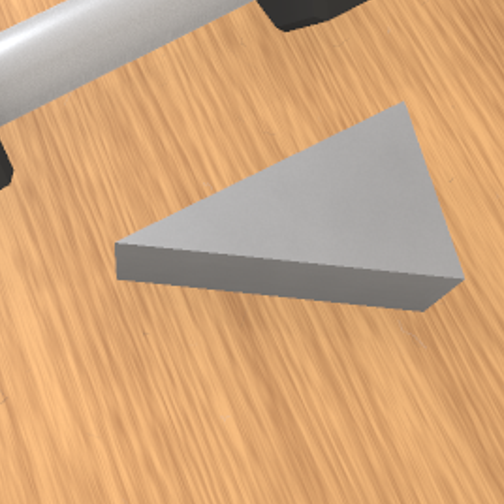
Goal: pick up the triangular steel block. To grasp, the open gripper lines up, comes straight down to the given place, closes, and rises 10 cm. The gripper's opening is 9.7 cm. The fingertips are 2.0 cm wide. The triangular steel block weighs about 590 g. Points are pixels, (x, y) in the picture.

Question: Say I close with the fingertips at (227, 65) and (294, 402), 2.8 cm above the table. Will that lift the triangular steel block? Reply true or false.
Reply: true
